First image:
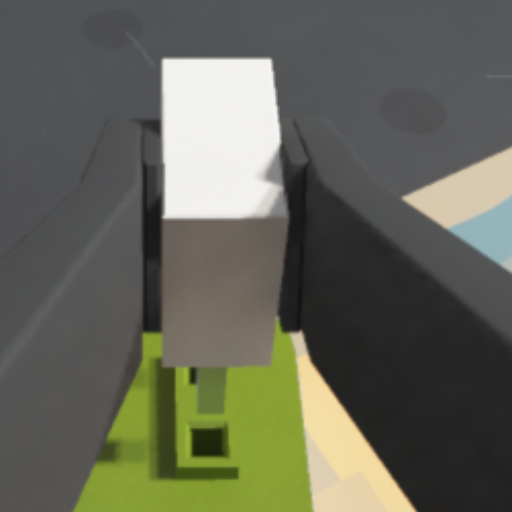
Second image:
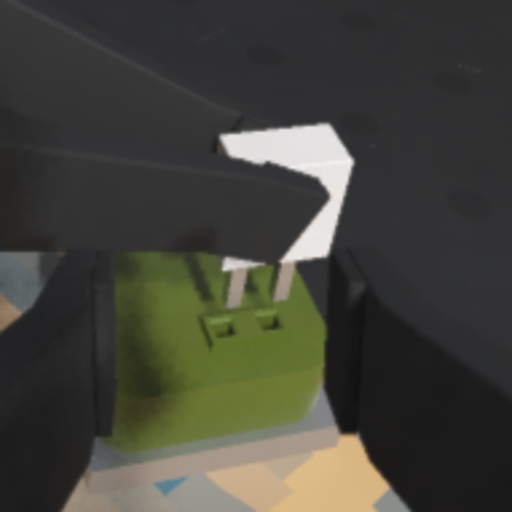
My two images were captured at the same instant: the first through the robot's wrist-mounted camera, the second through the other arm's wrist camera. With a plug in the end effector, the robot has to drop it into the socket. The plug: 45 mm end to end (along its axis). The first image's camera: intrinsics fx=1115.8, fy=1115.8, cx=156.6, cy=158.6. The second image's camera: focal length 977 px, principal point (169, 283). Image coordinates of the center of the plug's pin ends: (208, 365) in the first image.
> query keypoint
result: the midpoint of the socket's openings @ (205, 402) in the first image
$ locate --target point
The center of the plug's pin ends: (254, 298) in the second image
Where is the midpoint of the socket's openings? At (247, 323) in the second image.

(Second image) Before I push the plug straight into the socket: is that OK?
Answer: Yes. It's lined up and straight, so slide it straight in.
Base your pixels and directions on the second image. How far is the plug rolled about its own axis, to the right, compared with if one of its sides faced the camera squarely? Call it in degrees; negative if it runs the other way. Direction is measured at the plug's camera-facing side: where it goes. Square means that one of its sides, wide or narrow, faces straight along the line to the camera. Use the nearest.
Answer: 28
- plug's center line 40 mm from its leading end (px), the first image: (218, 165)
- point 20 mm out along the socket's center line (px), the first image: (209, 320)
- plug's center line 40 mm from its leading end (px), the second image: (281, 168)
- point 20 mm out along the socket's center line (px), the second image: (259, 266)
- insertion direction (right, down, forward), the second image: [-0.08, 0.70, 0.71]
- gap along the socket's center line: 9 mm
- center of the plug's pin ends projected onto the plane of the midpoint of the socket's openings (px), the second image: (248, 324)
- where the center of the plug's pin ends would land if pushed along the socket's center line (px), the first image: (206, 400)
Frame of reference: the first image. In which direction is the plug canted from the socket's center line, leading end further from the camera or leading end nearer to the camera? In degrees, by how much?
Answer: 0°
